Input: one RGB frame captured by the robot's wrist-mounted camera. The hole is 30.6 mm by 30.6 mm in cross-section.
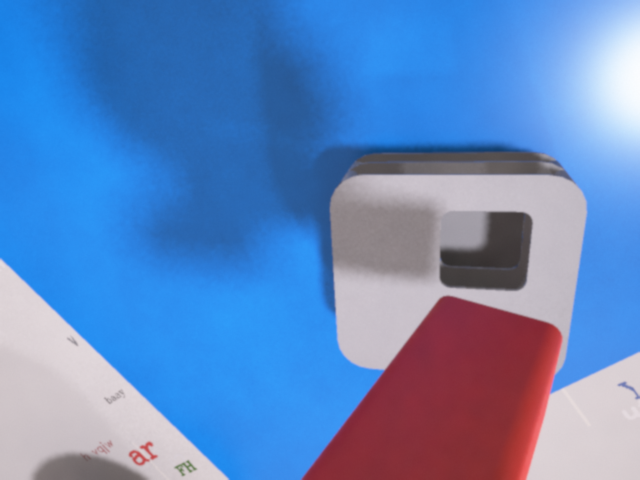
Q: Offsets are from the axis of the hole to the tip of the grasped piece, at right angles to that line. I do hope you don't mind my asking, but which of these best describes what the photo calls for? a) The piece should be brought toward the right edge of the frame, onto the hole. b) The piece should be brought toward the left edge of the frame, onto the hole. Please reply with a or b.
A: a
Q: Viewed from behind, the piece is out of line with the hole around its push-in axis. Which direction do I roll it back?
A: Counterclockwise
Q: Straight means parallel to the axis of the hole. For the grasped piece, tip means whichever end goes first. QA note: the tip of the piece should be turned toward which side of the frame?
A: Left
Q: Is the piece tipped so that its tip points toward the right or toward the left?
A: Its tip points toward the right.
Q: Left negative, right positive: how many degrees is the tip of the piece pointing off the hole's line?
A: 18.4°
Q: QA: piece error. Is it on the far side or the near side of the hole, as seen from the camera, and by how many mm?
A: Far side, 1.5 mm
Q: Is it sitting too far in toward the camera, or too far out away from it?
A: Too far out away from it
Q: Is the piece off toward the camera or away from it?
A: away
